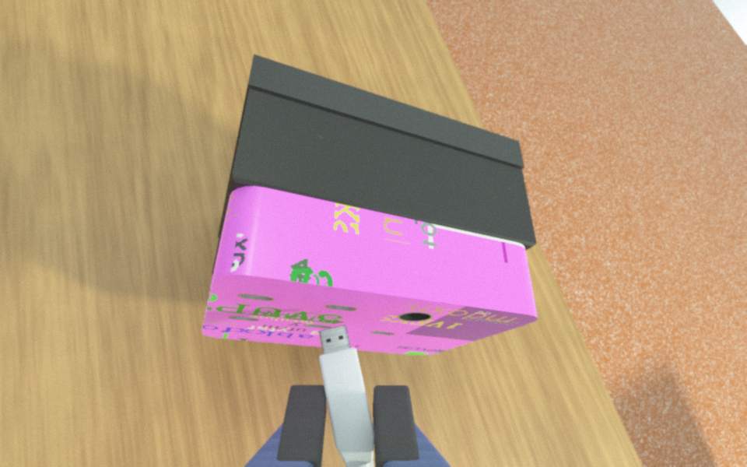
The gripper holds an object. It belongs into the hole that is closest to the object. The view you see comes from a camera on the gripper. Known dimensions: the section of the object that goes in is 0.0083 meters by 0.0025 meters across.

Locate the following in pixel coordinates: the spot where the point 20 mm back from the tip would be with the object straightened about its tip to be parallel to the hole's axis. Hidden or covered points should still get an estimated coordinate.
x=328, y=401
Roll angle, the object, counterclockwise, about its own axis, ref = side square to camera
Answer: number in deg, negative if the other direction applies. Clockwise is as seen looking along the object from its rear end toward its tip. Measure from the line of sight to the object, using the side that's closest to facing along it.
0
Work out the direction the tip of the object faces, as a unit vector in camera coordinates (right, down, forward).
[-0.24, -0.91, 0.35]
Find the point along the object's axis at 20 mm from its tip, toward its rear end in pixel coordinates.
x=347, y=399
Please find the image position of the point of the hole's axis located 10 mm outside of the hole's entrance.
x=339, y=341
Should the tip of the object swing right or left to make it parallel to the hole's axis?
right
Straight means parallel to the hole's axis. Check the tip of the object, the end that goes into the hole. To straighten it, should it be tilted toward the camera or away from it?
Away from it
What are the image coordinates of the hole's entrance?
x=341, y=307
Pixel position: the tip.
x=332, y=328
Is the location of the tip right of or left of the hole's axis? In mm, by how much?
2.3 mm left
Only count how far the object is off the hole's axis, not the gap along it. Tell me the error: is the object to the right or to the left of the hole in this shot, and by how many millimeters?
To the left, 2.3 millimeters
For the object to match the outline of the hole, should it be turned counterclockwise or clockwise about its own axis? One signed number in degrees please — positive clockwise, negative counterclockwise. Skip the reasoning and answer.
20
